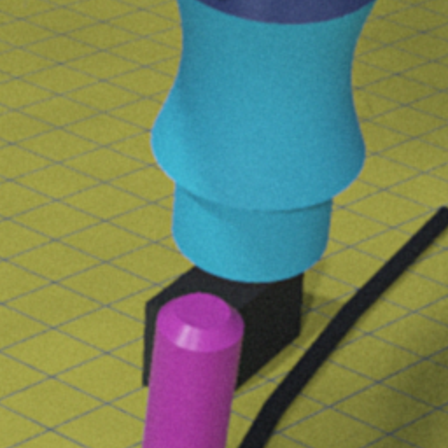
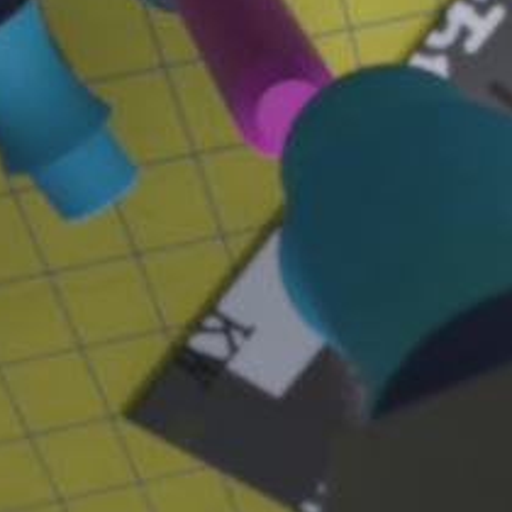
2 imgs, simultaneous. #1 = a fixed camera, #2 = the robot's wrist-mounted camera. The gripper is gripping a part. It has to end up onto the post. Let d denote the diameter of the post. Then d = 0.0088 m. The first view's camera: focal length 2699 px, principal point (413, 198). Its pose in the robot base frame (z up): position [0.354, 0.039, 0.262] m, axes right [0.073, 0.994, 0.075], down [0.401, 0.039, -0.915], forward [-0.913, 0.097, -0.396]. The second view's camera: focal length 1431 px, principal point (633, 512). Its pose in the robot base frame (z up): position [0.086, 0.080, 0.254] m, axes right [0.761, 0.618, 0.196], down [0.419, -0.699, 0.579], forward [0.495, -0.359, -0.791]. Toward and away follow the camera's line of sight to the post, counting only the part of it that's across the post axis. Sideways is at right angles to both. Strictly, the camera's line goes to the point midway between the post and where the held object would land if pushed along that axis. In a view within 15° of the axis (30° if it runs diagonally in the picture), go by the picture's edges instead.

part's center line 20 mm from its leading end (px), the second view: (470, 313)
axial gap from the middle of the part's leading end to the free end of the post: 12 mm
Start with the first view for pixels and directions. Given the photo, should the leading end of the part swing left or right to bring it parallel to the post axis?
left
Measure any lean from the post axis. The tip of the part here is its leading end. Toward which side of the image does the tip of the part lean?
Right
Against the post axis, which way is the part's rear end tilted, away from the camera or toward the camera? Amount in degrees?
toward, 1 degree
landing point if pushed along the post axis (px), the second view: (338, 90)
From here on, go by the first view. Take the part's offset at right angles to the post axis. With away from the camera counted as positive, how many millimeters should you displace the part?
2 mm
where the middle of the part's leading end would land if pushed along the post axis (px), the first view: (236, 327)
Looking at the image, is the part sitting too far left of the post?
No
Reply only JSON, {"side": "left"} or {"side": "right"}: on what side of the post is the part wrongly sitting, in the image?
{"side": "right"}
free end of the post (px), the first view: (202, 311)
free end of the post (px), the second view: (292, 114)
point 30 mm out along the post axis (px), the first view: (235, 68)
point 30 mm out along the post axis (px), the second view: (408, 315)
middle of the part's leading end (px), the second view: (383, 160)
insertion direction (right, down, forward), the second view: [-0.41, -0.62, 0.67]
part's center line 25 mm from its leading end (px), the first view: (270, 23)
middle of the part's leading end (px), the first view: (250, 233)
